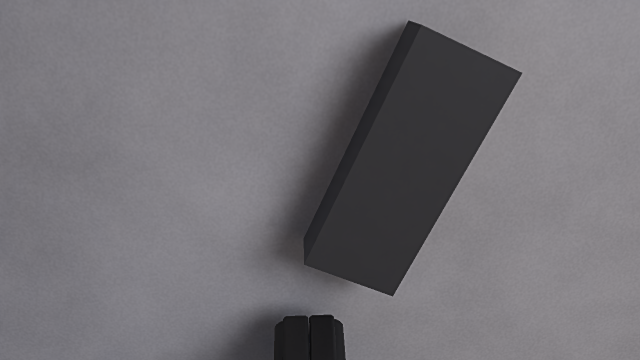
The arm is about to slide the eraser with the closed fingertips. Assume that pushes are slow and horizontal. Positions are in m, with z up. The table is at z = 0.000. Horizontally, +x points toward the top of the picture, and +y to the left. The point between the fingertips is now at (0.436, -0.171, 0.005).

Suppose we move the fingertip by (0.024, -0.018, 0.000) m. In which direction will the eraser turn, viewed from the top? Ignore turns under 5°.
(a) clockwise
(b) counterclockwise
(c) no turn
b
